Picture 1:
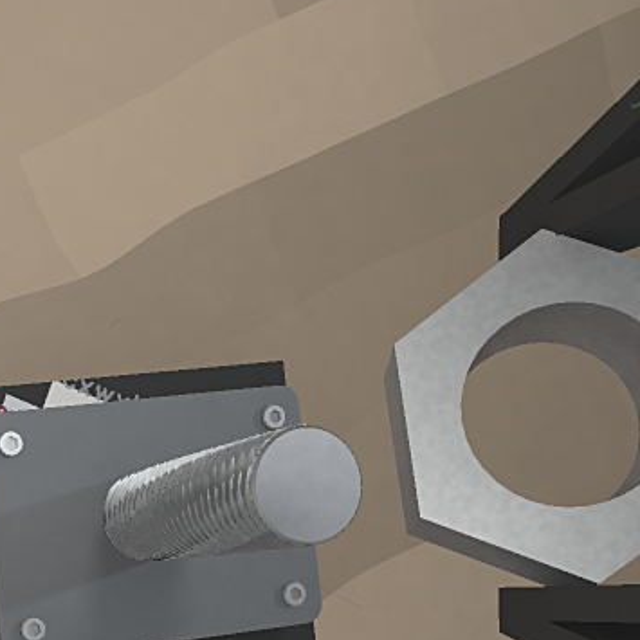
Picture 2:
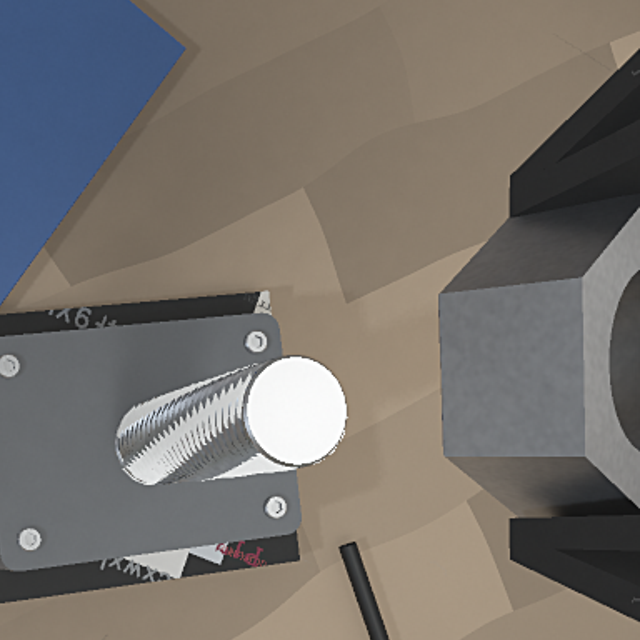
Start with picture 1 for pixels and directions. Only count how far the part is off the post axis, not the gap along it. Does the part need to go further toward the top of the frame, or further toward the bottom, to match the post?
Further toward the bottom
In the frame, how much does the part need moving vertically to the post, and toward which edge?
0.6 mm, toward the bottom edge
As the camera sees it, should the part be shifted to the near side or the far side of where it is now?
the far side
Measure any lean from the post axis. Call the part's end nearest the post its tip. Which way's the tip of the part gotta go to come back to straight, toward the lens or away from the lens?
Toward
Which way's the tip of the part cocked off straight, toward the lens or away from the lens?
Away
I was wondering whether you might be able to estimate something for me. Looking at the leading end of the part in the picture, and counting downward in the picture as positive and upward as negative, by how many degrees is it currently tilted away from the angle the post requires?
+7.9°
